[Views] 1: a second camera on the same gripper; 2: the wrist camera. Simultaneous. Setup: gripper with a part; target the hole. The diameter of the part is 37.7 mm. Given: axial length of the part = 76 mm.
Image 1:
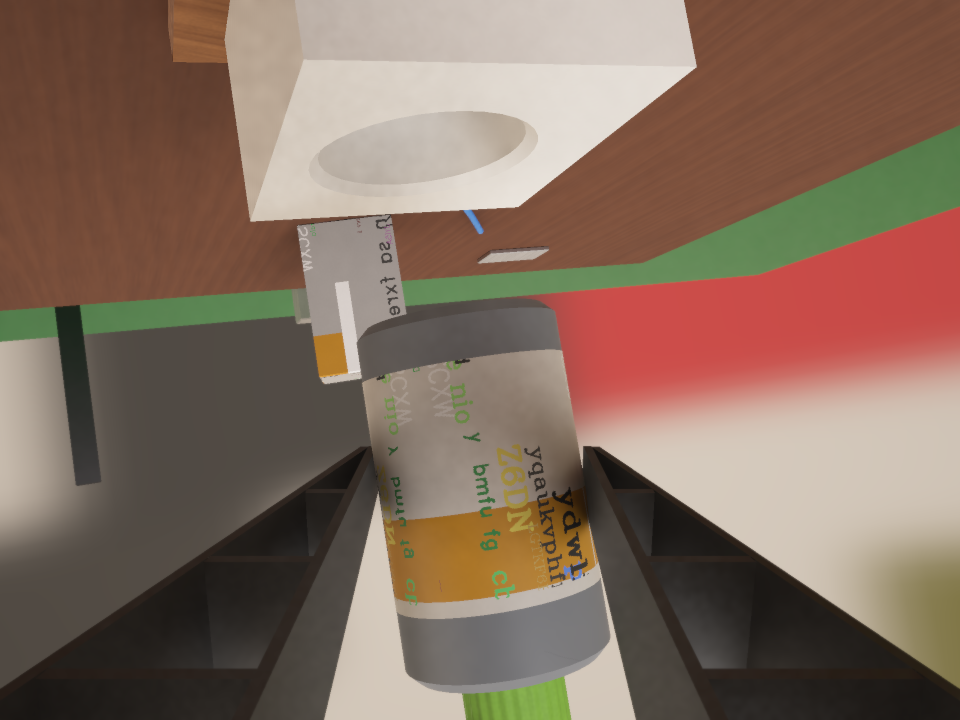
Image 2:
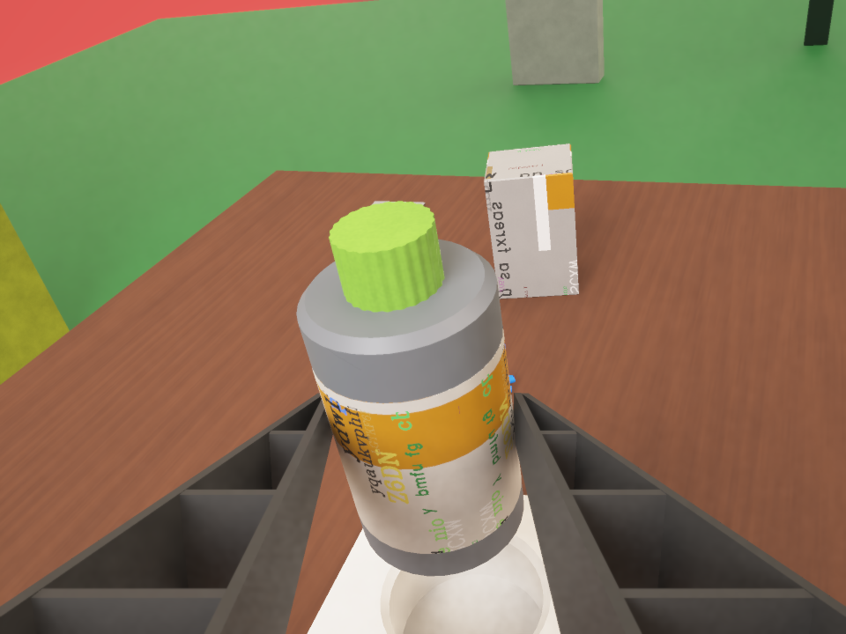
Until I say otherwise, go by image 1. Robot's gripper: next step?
It's lined up and straight, so slide it straight in.
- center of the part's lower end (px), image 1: (454, 318)
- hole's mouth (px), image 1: (424, 159)
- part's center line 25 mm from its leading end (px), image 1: (475, 450)
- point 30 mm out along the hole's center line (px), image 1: (449, 312)
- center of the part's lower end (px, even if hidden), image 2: (443, 511)
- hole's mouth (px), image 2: (464, 592)
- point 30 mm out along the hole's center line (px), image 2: (447, 515)
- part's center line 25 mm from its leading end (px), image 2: (426, 434)
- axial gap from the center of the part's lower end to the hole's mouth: 31 mm
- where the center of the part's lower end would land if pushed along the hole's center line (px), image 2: (461, 592)
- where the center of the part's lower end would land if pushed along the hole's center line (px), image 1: (428, 158)
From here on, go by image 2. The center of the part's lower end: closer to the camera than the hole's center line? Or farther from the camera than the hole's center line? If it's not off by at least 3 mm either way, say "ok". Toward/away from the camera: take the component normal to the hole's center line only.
ok
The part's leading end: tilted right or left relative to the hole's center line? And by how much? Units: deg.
0°
